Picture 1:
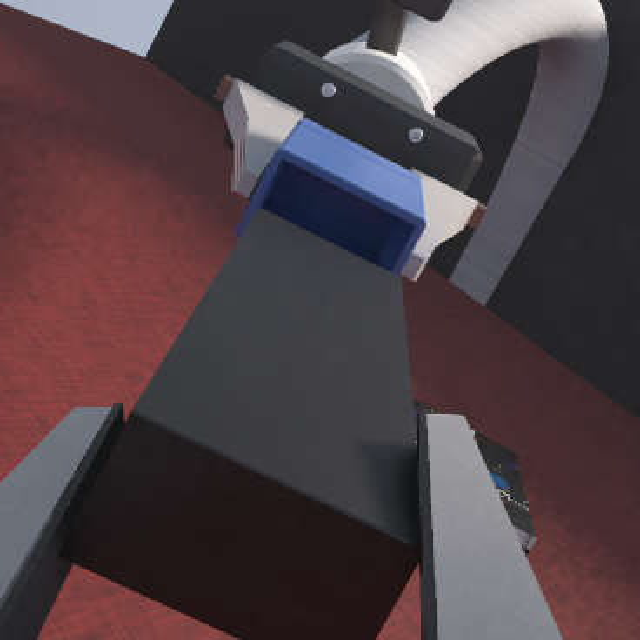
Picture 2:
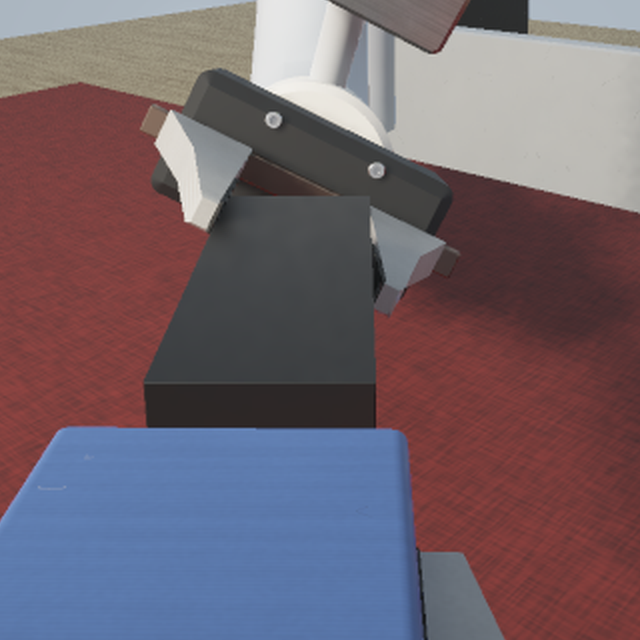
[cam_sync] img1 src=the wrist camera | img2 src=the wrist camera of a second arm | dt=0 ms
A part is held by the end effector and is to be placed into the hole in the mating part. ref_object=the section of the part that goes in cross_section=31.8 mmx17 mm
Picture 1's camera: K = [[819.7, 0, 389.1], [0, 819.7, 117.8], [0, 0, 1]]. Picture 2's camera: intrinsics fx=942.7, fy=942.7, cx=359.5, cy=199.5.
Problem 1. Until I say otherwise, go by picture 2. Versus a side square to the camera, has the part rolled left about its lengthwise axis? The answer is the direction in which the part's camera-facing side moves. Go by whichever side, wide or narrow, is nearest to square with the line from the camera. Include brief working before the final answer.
Across its tip, its midline runs from [146, 437] to [375, 437]
Square to the camera, that would run from [147, 418] to [373, 456]
So it's rolled about 11° left
Answer: yes

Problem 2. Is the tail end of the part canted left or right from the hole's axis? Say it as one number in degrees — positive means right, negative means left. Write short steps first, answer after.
Tip at [261, 437]
50 mm back along its center line: [287, 294]
If it were straight, that would be at [290, 305]
The difference has a component of 4.8 px left
At about 5.27 px/mm, that's 4.8 / 5.27 = 0.9 mm
Its tail end leans asin(0.9 / 50) = 1° that way, so its tip points right
Answer: -1

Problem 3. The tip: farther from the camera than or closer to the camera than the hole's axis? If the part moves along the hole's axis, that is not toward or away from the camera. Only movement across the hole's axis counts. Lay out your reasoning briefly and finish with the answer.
Picture 2: tip at [261, 437], hole at [234, 522]
Picture 1: tip at [311, 278], hole at [330, 228]
Let g be the gap along the axis, d the offset away from picture 2's camera, and s the offset to the right in picture 2
s ≈ 1.0 mm
In picture 2 it looks 11.6 mm out along the axis: 0.57 g - 0.82 d + 0.01 s = 11.6
In picture 1 it looks 10.6 mm out along the axis: 0.3 g + 0.95 d + 0.03 s = 10.6
Solving: g = 25.0 mm, d = 3.2 mm
Answer: farther

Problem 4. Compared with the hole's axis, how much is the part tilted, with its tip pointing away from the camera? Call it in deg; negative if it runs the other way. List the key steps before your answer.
Tip at [261, 437]
50 mm back along its center line: [287, 294]
If it were straight, that would be at [290, 305]
The difference has a component of 10.1 px closer to the camera
At about 4.93 px/mm, that's 10.1 / 4.93 = 2.0 mm
Its tail end leans asin(2.0 / 50) = 2° that way, so its tip points farther from the camera
Answer: +2

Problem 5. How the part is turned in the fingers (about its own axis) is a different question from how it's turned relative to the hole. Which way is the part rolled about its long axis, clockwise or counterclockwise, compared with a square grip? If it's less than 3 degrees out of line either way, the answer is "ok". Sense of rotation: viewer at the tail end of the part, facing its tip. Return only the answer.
clockwise
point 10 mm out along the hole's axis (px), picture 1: [326, 242]
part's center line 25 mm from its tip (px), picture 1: [299, 325]
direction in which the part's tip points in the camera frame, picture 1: [-0.02, -0.12, 0.99]
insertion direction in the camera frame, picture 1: [0.01, -0.16, 0.99]
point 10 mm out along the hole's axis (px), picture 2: [245, 474]
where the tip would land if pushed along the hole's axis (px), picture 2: [237, 548]
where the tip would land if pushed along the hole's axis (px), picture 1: [323, 241]
